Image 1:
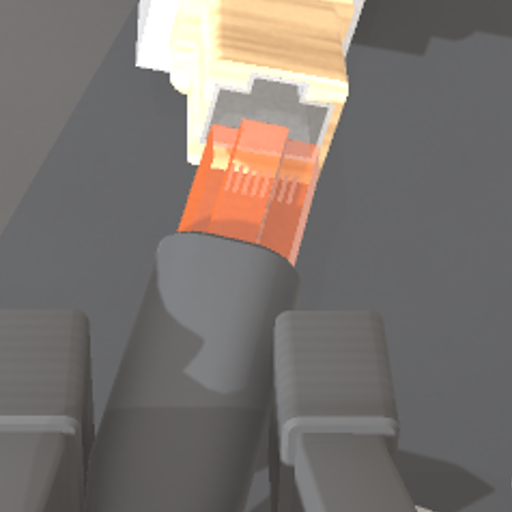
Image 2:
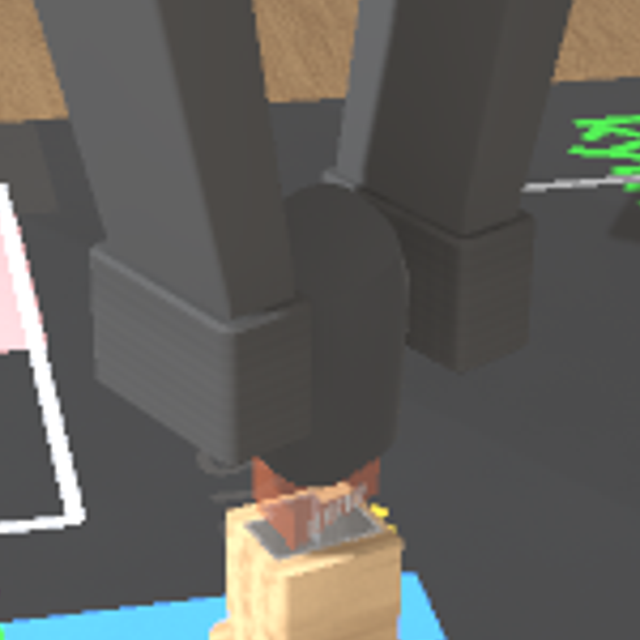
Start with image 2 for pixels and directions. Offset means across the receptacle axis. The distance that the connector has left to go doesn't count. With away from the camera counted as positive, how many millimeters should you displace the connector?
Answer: 1 mm

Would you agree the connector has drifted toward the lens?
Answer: Yes

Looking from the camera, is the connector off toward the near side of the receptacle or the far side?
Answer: Near side

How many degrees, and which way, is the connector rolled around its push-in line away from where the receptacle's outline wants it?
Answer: 12.1° counterclockwise.

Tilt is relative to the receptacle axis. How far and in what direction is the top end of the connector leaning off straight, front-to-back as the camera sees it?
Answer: 25.5° toward the camera

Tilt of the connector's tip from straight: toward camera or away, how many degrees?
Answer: Away, 25.5°
